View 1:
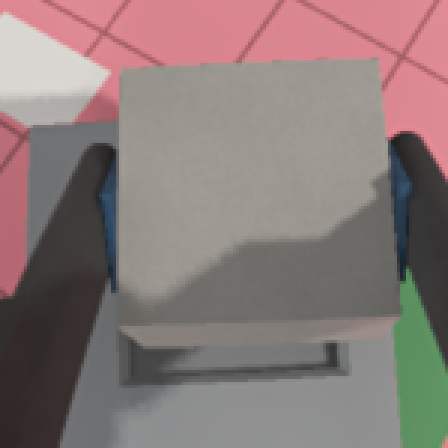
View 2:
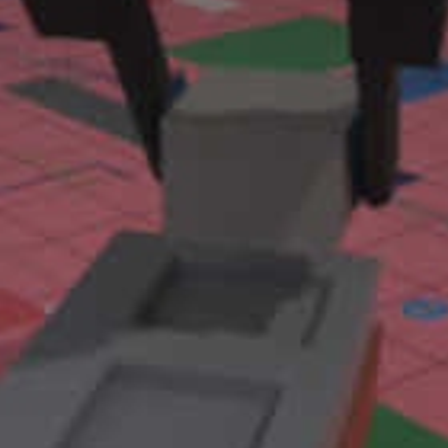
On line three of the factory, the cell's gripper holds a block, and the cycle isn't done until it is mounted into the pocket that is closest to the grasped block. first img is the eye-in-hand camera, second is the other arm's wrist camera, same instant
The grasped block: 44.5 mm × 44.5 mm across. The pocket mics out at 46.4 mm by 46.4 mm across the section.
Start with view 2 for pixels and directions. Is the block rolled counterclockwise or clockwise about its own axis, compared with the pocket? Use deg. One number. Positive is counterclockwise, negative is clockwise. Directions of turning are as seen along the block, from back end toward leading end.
-1
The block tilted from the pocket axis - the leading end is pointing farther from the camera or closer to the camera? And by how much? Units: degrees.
1° farther
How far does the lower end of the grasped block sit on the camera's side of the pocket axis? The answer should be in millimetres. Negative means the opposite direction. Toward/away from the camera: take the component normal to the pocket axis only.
-0.6
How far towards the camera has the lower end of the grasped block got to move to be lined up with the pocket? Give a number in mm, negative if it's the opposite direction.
+0.6
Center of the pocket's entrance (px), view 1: [229, 269]
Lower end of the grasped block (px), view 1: [256, 232]
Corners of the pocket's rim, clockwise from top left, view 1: [125, 176], [325, 165], [341, 366], [128, 377]
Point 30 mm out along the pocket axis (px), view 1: [222, 233]
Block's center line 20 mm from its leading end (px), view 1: [255, 203]
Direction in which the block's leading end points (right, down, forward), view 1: [0.03, 0.28, 0.96]
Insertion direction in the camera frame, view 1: [0.03, 0.29, 0.96]
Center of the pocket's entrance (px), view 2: [238, 295]
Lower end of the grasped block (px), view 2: [266, 215]
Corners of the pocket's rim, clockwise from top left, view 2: [179, 253], [334, 271], [305, 343], [134, 321]
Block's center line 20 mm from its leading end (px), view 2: [269, 139]
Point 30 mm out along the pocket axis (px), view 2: [242, 188]
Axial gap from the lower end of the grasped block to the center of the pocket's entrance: 22.7 mm
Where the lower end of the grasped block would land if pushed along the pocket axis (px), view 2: [261, 295]
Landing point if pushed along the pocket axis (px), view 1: [257, 259]
